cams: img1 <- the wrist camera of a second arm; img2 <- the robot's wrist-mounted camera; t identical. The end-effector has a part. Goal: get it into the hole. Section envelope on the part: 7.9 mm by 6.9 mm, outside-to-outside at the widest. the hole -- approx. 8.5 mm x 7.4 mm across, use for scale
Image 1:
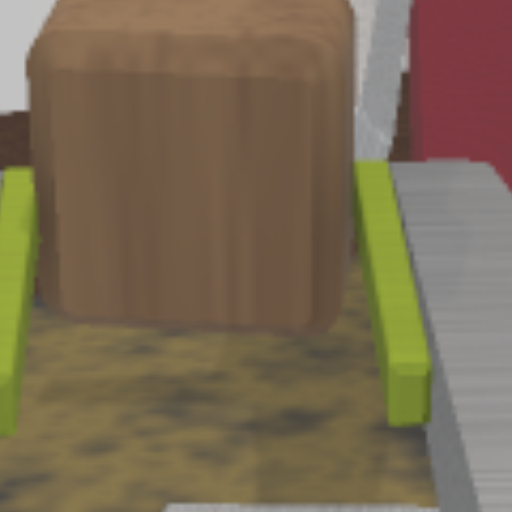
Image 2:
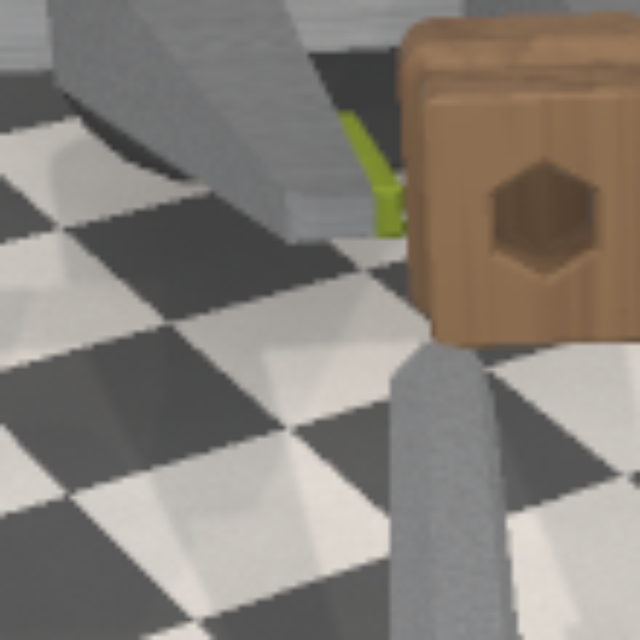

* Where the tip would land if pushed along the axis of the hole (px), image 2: (439, 364)
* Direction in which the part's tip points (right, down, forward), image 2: [-0.07, -0.43, 0.90]
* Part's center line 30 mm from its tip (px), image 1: (369, 13)
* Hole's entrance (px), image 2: (544, 223)
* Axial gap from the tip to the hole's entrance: 6 mm

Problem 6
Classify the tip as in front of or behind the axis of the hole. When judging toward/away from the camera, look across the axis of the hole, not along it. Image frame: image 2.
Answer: Behind
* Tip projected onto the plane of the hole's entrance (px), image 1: (338, 184)
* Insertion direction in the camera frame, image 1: [-0.13, 0.42, -0.90]
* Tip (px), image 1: (344, 152)

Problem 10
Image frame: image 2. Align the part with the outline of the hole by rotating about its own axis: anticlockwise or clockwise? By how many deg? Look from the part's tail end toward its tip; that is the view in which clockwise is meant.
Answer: Clockwise, 16°

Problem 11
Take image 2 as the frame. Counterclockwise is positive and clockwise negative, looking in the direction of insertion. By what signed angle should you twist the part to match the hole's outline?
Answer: -16°
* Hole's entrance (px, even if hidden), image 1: (230, 55)
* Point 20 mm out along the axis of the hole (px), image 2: (559, 300)
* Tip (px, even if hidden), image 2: (441, 387)
